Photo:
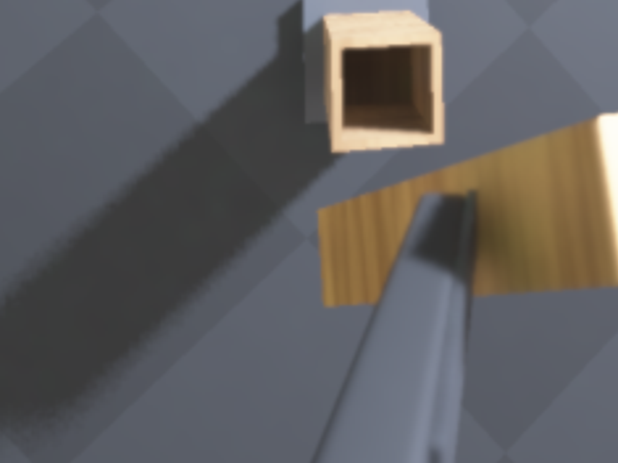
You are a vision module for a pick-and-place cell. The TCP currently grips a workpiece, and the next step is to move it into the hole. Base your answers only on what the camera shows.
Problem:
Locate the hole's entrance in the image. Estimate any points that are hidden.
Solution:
(387, 91)

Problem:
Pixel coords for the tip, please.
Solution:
(363, 251)

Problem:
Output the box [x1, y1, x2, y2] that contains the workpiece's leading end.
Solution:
[317, 199, 409, 306]

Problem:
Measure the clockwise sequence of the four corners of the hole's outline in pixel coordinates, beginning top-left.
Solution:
(340, 48), (432, 42), (434, 134), (342, 141)

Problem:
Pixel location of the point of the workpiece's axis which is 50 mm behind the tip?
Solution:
(531, 218)

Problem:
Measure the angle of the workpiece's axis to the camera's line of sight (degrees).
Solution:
19°

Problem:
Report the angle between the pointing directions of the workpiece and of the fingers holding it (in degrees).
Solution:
45°

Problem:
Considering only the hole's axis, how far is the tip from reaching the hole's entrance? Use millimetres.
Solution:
Unclear when looking along the axis: roughly 0 to 16 mm. A look from the side would help.

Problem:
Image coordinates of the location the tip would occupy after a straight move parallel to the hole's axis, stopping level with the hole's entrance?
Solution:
(358, 225)

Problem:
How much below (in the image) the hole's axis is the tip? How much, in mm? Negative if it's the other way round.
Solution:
19

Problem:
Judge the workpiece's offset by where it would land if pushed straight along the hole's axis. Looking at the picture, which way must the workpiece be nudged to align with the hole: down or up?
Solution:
Up

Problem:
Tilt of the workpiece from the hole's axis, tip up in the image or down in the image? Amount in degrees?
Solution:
Down, 18°

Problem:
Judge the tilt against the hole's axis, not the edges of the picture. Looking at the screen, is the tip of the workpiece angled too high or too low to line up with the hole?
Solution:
Too low

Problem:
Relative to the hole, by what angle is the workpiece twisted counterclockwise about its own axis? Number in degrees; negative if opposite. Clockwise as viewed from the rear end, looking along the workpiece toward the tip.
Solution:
0

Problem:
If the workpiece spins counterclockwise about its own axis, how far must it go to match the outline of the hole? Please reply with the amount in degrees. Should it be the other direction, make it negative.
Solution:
0

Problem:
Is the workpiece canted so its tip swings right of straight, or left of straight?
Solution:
Left

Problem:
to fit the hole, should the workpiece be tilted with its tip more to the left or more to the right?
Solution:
right
